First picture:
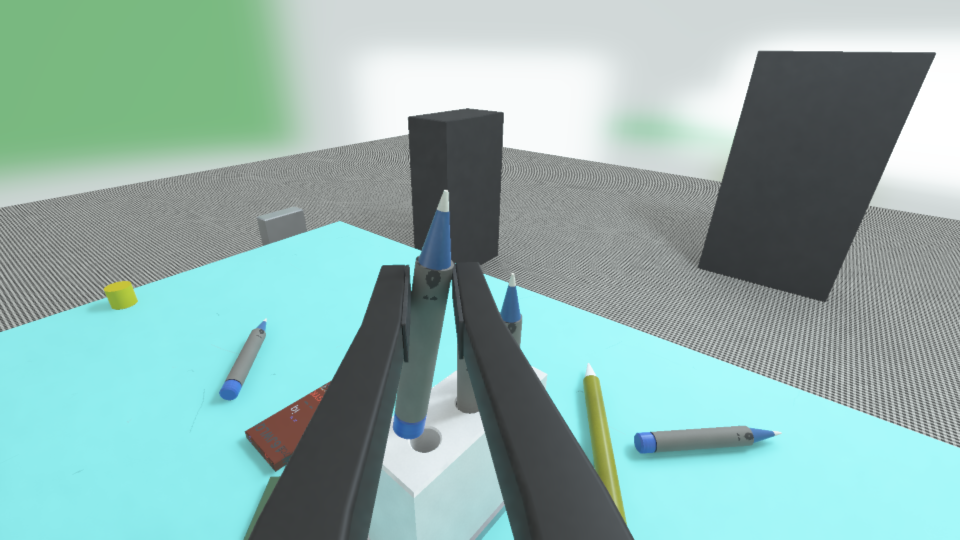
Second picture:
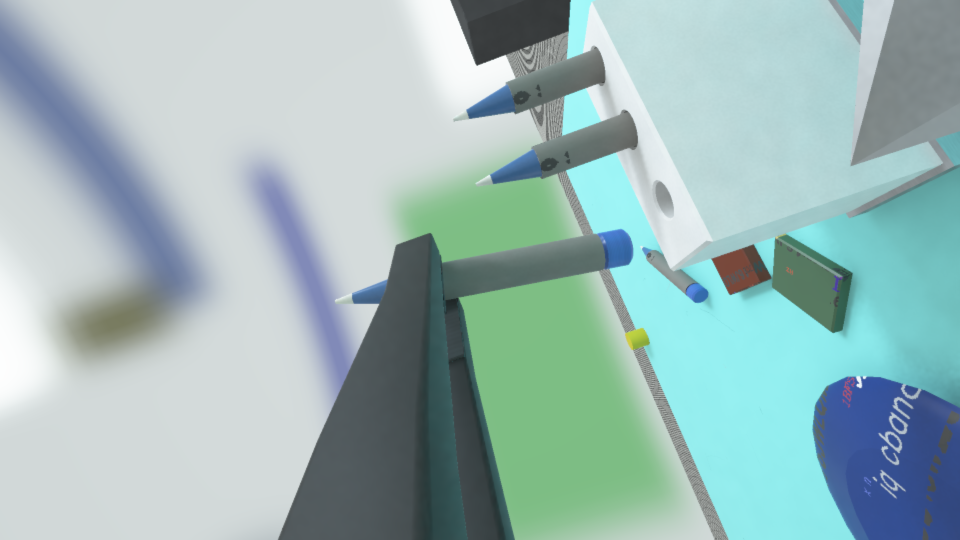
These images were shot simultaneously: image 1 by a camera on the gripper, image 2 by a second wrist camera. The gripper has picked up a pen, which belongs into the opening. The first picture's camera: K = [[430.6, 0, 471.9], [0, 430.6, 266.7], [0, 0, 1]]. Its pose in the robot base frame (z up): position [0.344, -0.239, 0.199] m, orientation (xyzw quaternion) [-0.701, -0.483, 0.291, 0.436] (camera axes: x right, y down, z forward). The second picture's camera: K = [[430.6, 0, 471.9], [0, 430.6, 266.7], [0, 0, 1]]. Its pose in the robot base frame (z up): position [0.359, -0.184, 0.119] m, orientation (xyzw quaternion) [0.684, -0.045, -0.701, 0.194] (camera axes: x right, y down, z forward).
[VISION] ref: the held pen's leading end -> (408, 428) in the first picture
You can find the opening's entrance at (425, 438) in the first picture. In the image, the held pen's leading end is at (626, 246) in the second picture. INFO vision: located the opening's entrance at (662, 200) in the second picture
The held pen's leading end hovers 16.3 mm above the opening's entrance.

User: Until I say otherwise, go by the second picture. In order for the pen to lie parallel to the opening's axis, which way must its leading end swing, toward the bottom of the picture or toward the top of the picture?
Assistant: Up
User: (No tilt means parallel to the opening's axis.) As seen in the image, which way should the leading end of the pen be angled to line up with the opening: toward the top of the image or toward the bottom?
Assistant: top
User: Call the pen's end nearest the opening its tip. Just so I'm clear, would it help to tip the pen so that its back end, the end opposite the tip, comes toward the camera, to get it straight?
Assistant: No
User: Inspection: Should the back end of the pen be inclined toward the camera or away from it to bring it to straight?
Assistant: The back end should be inclined 5° away from the camera.
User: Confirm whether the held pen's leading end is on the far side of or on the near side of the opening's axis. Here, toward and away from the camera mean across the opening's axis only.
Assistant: Near side
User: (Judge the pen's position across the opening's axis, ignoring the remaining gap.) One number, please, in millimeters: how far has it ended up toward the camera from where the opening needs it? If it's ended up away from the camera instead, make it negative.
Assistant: +5.8 mm
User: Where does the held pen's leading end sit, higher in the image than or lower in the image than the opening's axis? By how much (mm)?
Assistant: Lower, 9.3 mm
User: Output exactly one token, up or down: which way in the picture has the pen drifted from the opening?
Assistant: down
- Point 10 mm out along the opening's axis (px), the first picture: (424, 419)
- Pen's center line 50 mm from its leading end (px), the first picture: (427, 306)
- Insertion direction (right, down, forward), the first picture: [-0.01, 0.89, 0.45]
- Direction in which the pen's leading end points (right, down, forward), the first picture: [-0.18, 0.88, 0.43]
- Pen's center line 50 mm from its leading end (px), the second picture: (457, 278)
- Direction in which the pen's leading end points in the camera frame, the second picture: [0.98, -0.19, 0.02]
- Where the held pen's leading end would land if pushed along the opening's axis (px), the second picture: (681, 227)
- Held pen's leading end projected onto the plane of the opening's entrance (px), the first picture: (410, 461)
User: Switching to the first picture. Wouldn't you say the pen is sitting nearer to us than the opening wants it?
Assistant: Yes
